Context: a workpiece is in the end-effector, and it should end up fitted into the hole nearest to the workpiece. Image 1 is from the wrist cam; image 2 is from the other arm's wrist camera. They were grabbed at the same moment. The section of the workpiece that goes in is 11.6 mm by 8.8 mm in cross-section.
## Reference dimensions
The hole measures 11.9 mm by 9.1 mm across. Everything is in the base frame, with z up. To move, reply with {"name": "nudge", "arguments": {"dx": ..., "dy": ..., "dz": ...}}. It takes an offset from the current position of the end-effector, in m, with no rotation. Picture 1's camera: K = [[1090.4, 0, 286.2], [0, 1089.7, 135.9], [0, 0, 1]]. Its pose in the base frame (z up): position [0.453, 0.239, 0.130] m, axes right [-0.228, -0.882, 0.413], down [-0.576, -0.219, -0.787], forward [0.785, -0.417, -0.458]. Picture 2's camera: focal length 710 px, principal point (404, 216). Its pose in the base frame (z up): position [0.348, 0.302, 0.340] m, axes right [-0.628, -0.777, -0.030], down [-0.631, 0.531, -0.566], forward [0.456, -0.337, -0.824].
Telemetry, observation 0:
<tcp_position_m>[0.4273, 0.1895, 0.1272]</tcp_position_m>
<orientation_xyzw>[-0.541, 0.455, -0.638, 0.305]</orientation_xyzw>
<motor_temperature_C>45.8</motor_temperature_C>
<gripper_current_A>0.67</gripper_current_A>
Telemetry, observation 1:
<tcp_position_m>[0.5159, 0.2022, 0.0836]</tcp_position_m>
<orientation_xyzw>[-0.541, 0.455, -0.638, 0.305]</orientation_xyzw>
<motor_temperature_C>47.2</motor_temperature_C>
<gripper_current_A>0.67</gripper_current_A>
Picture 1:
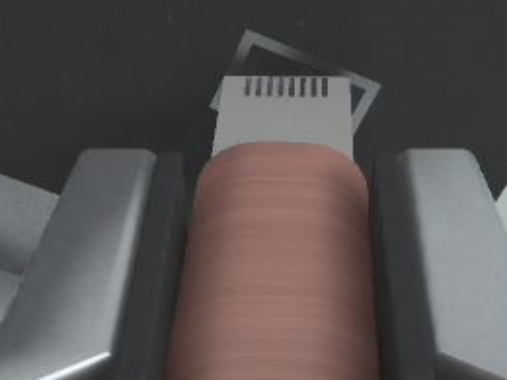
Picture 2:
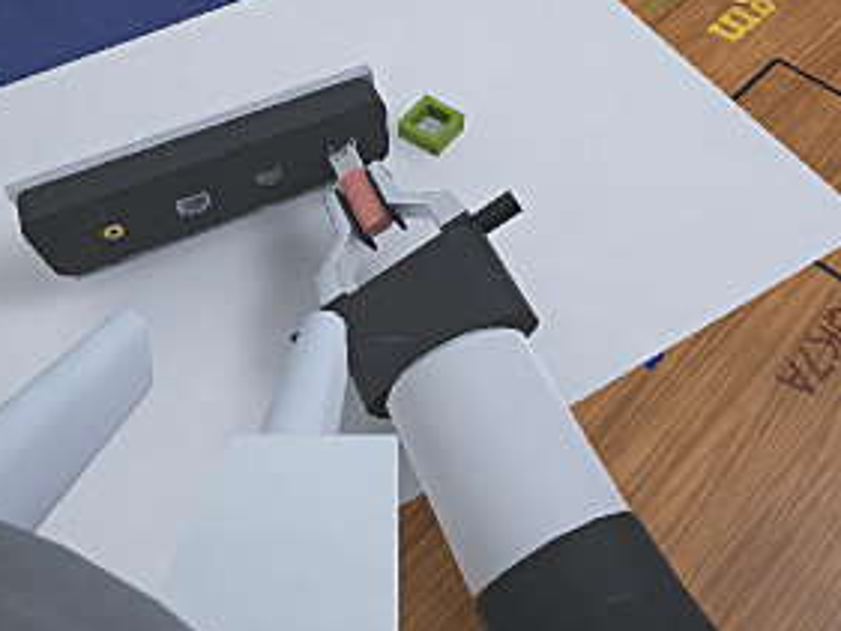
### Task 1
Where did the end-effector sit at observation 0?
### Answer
[0.4273, 0.1895, 0.1272]
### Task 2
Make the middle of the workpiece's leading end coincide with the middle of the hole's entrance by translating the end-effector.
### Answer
{"name": "nudge", "arguments": {"dx": 0.0021, "dy": -0.0013, "dz": 0.0002}}
